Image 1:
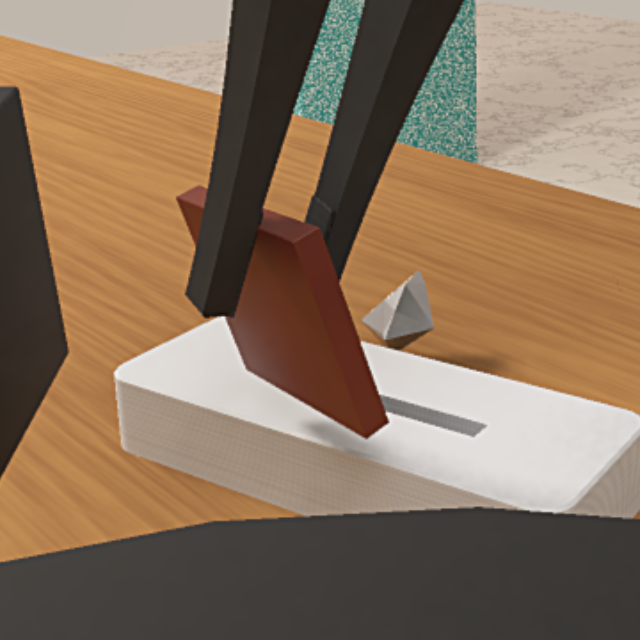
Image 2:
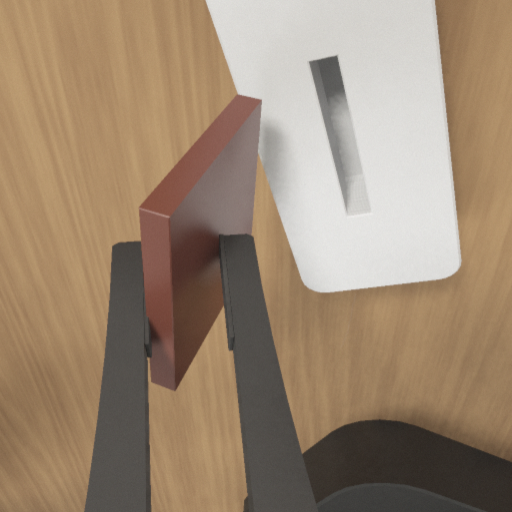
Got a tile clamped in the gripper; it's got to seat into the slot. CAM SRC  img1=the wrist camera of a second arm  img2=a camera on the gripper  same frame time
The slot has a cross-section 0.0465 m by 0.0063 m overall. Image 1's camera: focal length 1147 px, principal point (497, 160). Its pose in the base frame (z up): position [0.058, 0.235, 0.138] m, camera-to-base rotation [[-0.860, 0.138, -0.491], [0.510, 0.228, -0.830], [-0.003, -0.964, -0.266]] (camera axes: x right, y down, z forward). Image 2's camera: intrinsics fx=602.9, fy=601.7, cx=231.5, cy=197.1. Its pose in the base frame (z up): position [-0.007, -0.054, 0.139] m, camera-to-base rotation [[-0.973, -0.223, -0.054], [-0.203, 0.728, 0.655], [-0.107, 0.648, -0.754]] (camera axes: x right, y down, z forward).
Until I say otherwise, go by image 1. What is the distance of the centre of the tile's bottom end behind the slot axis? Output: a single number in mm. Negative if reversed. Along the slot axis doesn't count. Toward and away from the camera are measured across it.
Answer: -16.7
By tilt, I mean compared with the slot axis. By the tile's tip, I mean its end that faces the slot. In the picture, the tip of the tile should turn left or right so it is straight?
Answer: left
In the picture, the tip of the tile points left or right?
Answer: right
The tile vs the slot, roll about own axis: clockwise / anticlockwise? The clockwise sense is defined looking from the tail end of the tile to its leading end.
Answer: clockwise
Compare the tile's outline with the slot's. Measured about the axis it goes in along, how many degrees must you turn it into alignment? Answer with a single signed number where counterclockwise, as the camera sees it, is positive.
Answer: +18.8 degrees
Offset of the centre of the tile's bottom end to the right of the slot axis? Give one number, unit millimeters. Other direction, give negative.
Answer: -16.0
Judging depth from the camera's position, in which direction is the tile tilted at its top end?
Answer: Toward the camera's position
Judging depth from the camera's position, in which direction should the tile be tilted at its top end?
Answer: Away from the camera's position
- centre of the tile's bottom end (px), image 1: (313, 395)
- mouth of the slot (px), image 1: (390, 403)
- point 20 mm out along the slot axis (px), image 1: (387, 319)
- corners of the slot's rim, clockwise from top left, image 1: (298, 385), (316, 374), (488, 423), (473, 436)
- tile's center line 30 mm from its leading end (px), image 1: (264, 268)
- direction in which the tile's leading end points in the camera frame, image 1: [0.25, 0.89, 0.39]
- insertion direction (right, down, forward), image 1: [0.00, 0.96, 0.27]
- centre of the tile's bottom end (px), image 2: (244, 184)
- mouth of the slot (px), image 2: (343, 144)
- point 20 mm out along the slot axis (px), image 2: (346, 199)
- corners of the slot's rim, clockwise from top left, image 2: (308, 62), (337, 56), (371, 213), (347, 217)
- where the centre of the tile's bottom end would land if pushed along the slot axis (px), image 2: (248, 154)
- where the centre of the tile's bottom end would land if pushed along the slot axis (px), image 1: (315, 447)
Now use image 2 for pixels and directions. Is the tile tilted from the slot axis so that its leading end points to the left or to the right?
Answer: right
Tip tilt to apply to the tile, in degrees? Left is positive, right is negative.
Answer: +15.9°
